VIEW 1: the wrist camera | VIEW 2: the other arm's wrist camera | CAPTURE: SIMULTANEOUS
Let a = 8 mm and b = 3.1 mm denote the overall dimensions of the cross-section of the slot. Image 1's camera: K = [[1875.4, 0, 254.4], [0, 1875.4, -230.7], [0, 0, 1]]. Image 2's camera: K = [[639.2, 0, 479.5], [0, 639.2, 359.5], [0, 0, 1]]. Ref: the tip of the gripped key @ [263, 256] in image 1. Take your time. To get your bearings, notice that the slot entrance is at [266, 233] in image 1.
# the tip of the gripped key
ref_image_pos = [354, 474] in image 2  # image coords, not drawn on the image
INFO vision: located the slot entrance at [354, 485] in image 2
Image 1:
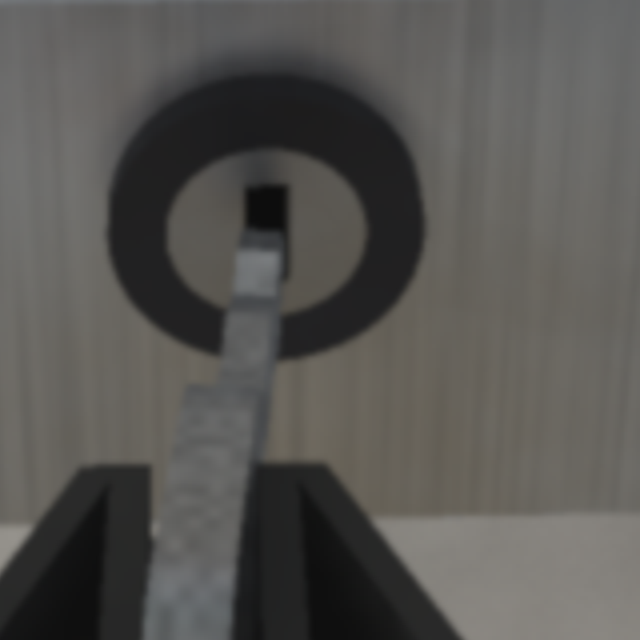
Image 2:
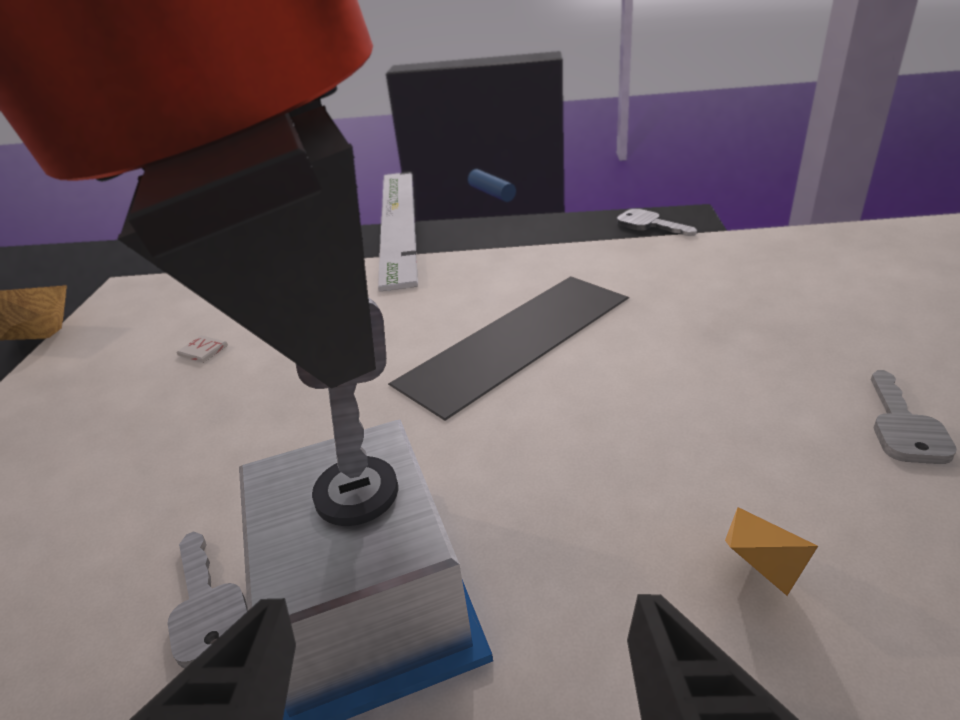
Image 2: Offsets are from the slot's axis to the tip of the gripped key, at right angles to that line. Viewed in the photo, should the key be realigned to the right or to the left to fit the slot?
Left

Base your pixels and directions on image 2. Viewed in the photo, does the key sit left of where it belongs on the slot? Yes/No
No

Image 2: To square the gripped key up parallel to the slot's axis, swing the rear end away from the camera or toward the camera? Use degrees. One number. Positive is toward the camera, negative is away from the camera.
6

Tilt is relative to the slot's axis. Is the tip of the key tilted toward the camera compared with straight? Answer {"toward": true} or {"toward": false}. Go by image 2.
{"toward": true}

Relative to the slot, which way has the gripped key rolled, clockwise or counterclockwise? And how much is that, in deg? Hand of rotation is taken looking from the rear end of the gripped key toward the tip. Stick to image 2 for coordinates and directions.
1° clockwise

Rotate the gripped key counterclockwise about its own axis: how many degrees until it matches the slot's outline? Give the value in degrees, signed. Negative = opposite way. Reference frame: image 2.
1

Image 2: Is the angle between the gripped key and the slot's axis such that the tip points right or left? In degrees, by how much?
7° left
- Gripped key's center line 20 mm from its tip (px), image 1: [237, 438]
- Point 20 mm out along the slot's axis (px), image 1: [277, 444]
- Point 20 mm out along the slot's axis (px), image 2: [337, 426]
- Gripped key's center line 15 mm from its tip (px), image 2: [348, 424]
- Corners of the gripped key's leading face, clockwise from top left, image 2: [349, 472], [357, 470], [359, 476], [350, 478]
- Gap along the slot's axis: 3.3 mm
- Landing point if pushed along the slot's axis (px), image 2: [356, 483]
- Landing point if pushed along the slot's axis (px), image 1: [262, 225]

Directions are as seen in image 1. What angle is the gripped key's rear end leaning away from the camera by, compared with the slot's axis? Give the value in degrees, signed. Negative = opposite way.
-8

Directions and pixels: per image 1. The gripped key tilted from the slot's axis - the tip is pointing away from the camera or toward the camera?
Away
